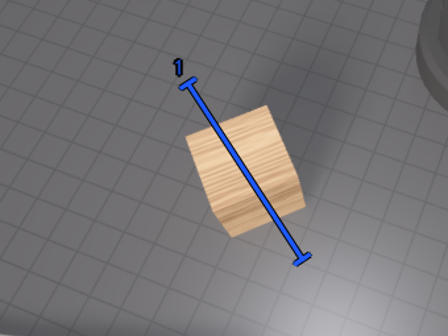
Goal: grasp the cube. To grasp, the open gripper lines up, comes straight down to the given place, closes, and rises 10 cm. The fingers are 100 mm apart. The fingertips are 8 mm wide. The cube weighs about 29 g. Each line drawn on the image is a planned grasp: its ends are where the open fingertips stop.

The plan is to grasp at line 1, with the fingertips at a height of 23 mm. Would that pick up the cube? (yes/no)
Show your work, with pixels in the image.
Open fingertips: (187, 83) and (302, 259)
Way in: clear.
The fingers overlap it by 14 mm from their tips.
Width at the pads: 38 mm
Once gripped, the pads press on it about 10° from head-on.
Weight: about 29 g
Center of mass: (248, 173), 1 mm horizontally from the middle of where it's gripped
The pads can hold that.
Answer: yes
